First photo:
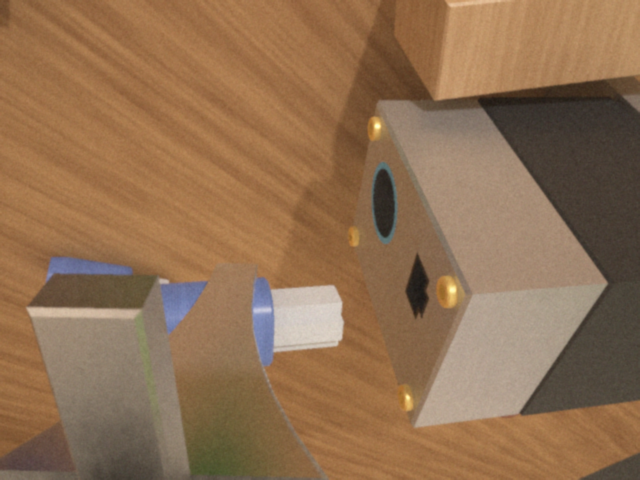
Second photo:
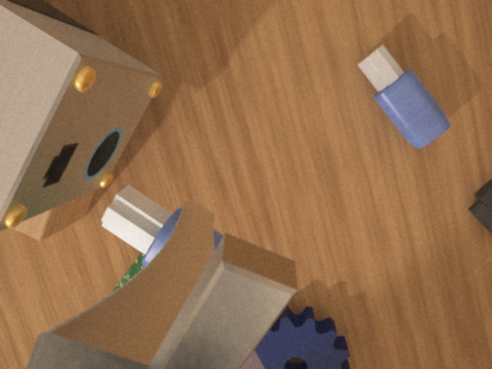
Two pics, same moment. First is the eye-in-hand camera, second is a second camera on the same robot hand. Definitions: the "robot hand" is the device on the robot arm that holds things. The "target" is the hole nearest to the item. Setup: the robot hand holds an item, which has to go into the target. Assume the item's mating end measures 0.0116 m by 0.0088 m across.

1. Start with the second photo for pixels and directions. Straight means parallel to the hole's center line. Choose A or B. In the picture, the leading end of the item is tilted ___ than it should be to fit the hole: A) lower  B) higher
B
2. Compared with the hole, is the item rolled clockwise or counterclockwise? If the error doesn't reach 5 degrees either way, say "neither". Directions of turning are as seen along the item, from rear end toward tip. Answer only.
Counterclockwise
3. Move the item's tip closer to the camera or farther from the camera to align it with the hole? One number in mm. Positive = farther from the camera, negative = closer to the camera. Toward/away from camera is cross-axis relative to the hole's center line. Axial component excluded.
5.8
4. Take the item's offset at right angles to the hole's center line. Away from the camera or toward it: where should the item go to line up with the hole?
Away from it
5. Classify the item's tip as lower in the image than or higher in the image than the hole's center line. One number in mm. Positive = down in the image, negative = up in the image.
1.8
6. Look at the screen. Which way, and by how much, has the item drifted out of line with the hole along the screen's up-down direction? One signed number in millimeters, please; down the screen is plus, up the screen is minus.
+1.8 mm
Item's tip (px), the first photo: (336, 315)
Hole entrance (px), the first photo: (416, 286)
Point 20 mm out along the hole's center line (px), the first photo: (333, 292)
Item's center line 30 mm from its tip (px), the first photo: (197, 327)
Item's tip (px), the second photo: (114, 204)
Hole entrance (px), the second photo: (60, 164)
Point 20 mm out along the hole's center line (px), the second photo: (120, 200)
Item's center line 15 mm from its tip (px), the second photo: (160, 235)
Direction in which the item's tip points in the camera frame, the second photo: [-0.83, -0.55, 0.00]
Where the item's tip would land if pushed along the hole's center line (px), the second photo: (50, 165)
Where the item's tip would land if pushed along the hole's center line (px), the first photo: (423, 307)
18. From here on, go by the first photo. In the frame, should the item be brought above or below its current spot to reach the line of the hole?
Above
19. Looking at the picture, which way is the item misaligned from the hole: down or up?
Down
